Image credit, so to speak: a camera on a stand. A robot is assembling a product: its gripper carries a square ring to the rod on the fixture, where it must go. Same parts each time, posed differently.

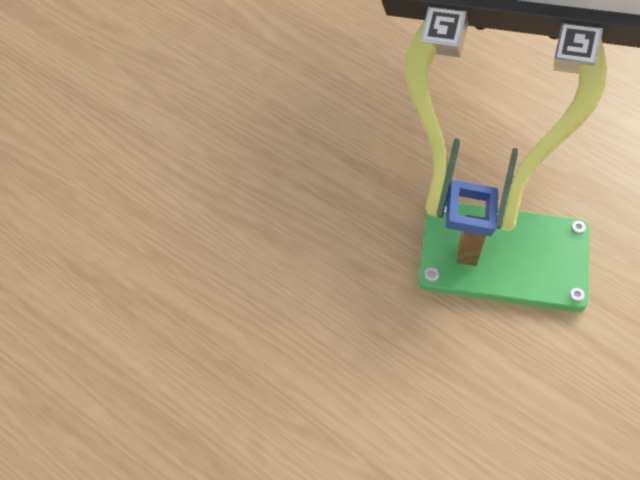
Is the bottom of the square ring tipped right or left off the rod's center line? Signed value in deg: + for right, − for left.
-9.0
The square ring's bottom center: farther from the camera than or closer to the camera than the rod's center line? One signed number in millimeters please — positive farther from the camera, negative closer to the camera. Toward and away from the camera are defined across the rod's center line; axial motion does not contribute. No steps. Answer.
2.9
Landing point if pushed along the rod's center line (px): (468, 217)
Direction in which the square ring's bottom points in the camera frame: [-0.13, 0.45, 0.88]

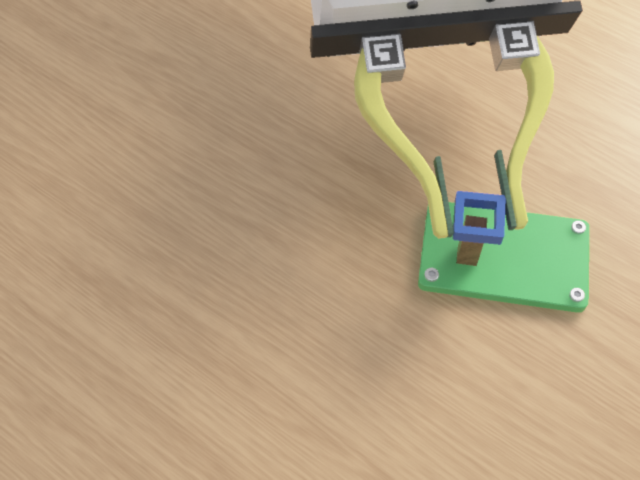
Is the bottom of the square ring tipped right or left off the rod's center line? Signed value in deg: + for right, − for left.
0.0
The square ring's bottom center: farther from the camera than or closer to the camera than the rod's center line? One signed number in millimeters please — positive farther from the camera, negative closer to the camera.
-1.9
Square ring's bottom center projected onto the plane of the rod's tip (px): (475, 229)
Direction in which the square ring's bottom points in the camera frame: [0.02, 0.49, 0.87]

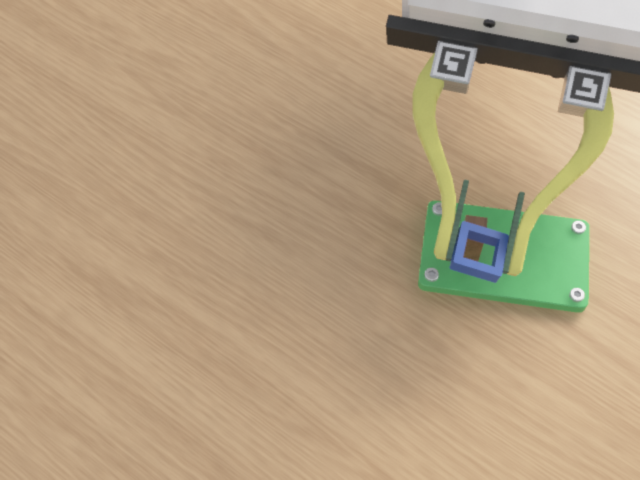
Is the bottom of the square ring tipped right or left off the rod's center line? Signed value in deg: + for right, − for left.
-8.2
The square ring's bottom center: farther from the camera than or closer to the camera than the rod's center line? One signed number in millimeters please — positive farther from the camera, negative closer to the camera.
-15.2
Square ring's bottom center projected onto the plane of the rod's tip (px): (476, 257)
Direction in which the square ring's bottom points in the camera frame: [-0.13, 0.46, 0.88]

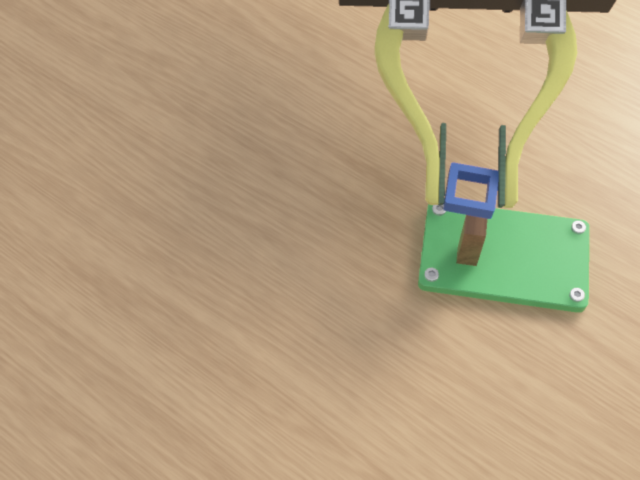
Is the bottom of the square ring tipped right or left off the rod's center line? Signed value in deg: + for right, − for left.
-2.7
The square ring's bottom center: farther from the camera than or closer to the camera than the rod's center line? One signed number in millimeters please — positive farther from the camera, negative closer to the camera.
6.3
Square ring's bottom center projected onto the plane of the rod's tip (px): (465, 210)
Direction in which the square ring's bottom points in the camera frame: [-0.03, 0.48, 0.87]

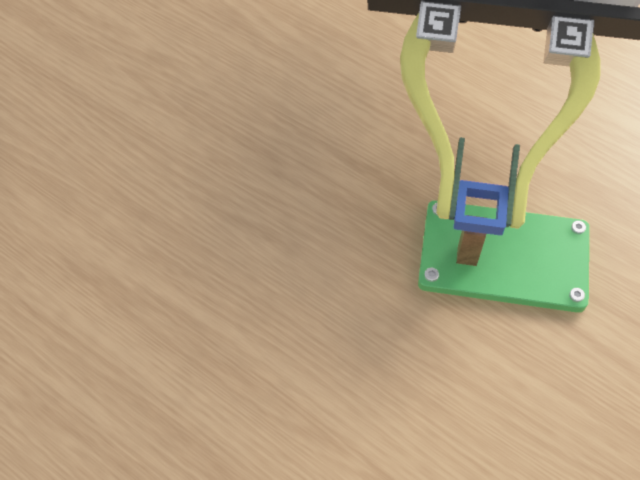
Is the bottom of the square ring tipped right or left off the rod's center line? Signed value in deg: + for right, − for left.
0.0
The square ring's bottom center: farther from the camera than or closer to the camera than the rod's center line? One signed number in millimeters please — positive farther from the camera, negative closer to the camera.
0.0
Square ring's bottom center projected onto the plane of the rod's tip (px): (475, 225)
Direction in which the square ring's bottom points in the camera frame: [0.02, 0.49, 0.87]

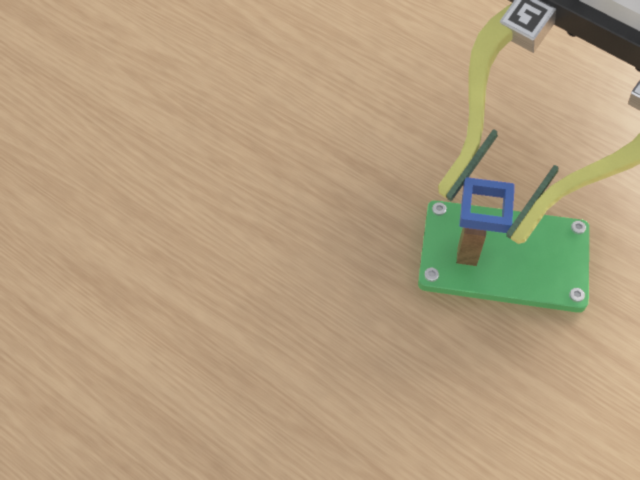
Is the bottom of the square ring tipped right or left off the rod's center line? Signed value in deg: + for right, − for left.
0.0
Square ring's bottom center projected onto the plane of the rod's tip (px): (480, 226)
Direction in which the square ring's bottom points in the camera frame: [0.02, 0.49, 0.87]

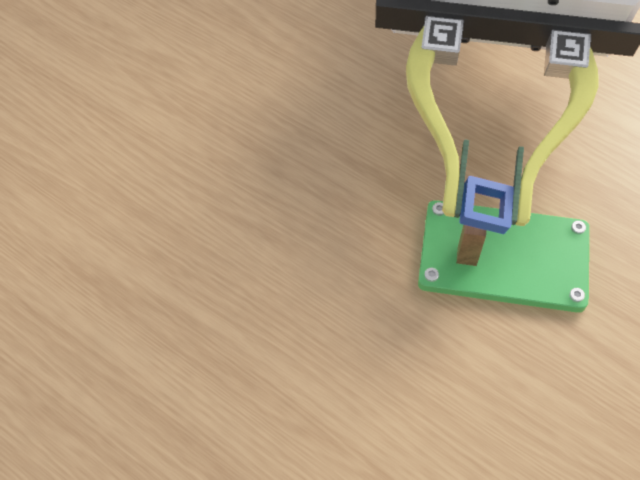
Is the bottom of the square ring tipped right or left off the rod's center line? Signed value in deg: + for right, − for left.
-11.9
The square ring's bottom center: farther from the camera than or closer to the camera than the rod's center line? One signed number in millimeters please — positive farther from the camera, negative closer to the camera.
6.7
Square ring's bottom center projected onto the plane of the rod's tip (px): (482, 213)
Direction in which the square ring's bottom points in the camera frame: [-0.18, 0.43, 0.89]

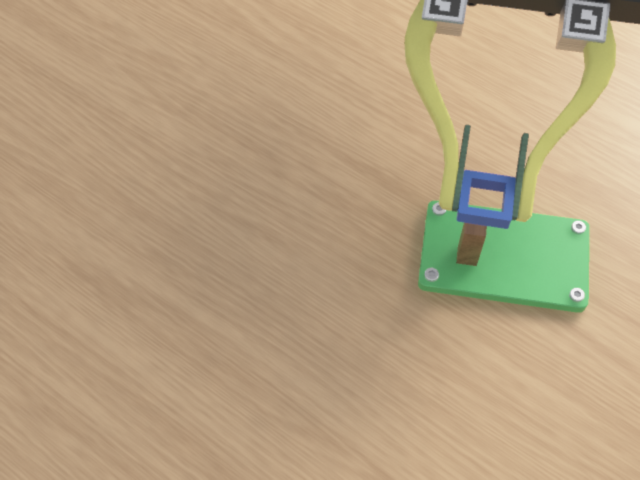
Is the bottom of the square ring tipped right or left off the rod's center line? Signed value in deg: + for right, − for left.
0.0
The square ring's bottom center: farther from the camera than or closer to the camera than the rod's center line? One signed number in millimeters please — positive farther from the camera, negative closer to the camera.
-6.9
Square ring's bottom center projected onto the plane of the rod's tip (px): (474, 239)
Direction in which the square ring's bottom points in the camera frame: [0.02, 0.49, 0.87]
